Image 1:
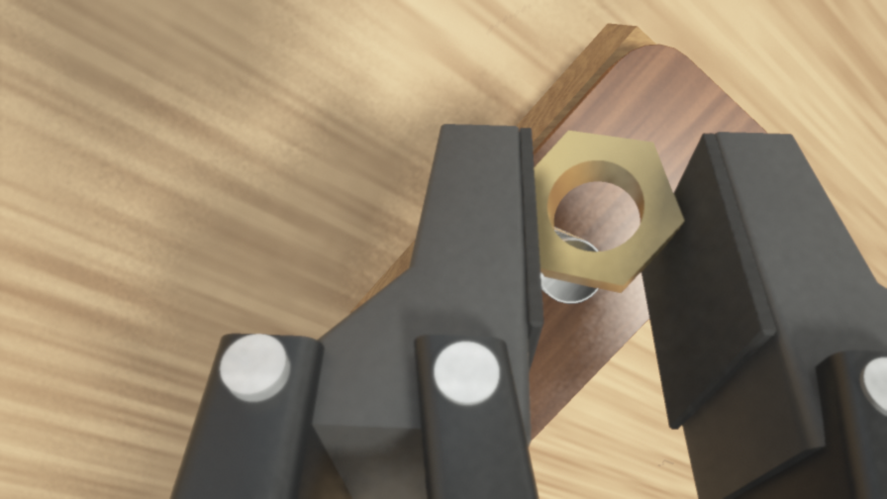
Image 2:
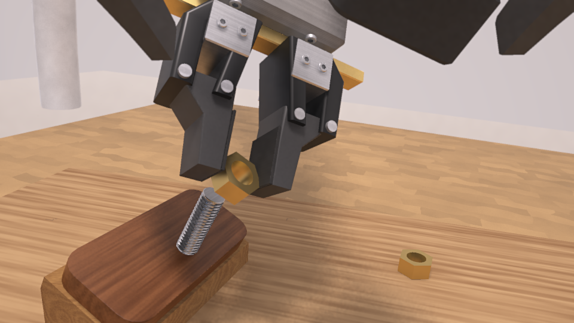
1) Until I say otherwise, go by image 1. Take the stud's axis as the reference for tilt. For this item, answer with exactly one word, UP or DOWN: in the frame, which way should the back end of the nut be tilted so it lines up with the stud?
DOWN
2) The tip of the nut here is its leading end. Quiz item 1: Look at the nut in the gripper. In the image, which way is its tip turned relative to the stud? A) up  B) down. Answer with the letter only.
B
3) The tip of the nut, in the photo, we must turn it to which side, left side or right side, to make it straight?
left
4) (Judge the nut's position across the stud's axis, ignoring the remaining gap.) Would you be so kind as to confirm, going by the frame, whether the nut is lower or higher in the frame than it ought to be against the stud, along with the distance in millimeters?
Higher, 7.9 mm
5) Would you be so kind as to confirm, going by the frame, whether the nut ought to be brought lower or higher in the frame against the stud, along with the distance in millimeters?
Lower, 7.9 mm
